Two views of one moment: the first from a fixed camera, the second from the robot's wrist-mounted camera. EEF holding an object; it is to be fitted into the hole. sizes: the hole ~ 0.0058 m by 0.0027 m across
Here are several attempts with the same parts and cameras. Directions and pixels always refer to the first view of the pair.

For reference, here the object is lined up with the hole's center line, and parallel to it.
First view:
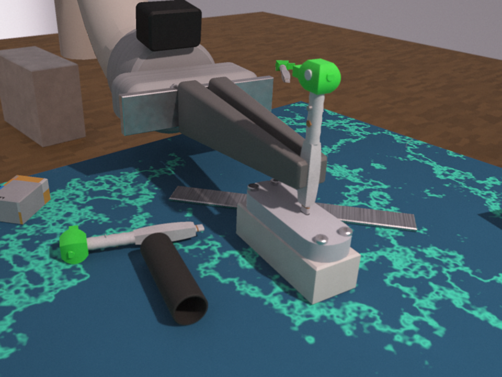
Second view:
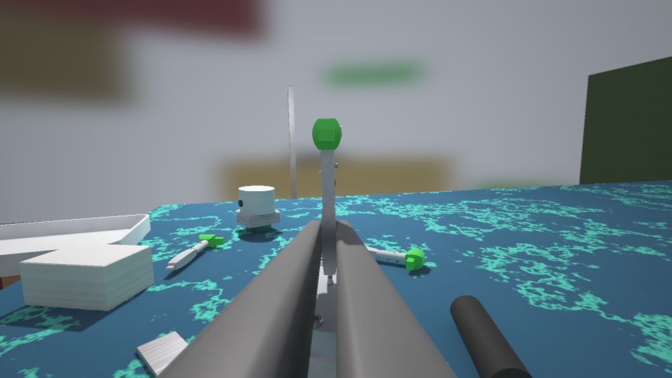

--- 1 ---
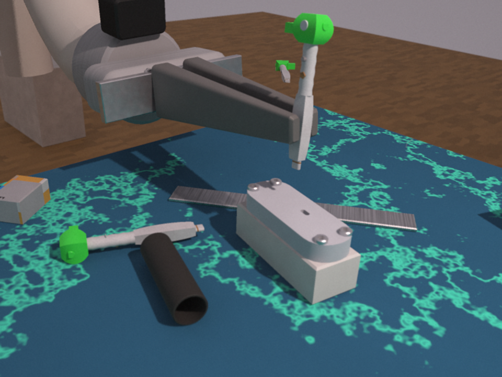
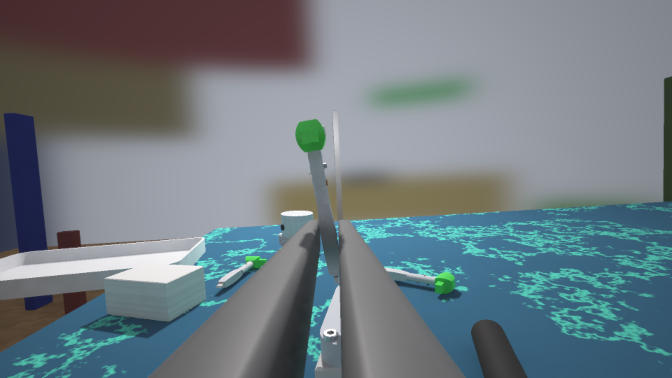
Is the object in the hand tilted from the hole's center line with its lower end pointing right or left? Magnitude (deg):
left, 2°

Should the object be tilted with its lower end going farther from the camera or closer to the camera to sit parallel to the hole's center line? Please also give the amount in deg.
farther, 8°

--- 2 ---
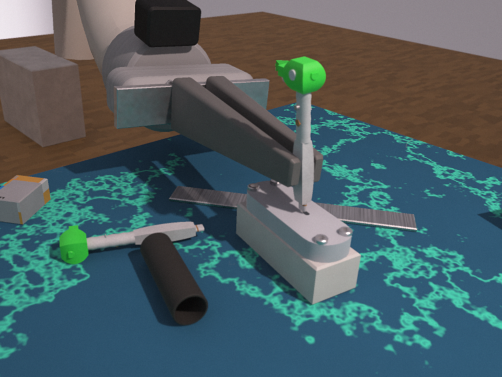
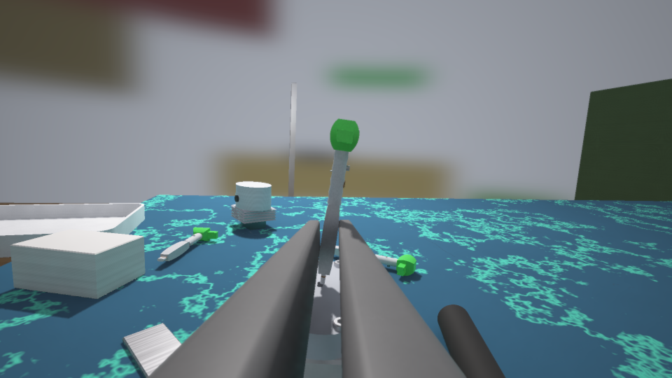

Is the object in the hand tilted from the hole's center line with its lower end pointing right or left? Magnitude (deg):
right, 4°

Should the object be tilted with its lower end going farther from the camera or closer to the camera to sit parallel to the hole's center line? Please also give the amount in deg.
closer, 4°

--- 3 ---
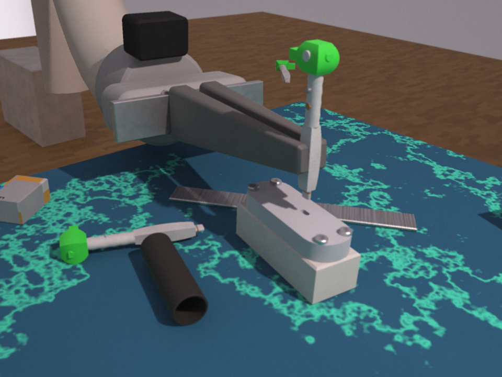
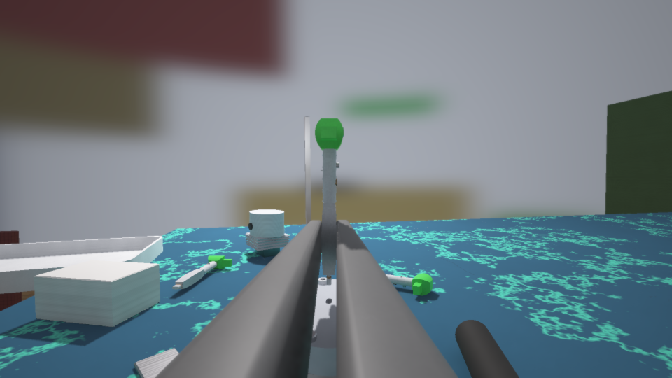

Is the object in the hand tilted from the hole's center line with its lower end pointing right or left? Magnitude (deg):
right, 1°

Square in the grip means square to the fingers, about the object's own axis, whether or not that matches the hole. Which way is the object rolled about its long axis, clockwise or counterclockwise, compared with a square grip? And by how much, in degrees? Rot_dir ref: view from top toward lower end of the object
0°

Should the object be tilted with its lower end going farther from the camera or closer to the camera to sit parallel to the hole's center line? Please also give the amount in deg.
0°

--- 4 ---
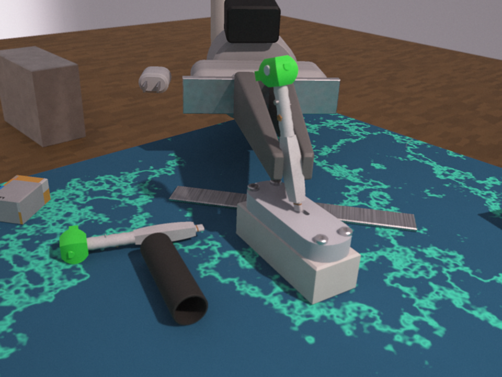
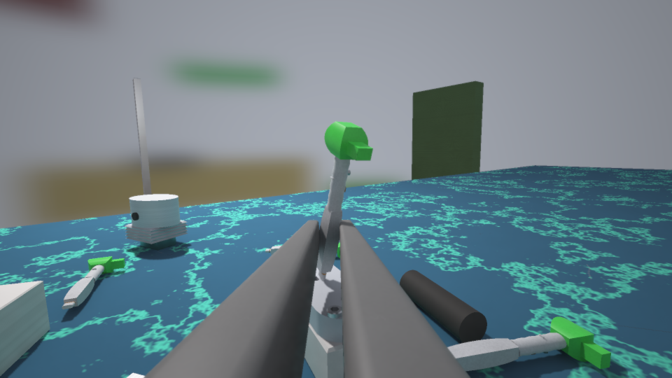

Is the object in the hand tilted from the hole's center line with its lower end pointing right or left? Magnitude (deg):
right, 13°

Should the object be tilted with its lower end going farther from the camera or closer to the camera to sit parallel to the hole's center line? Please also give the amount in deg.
farther, 12°
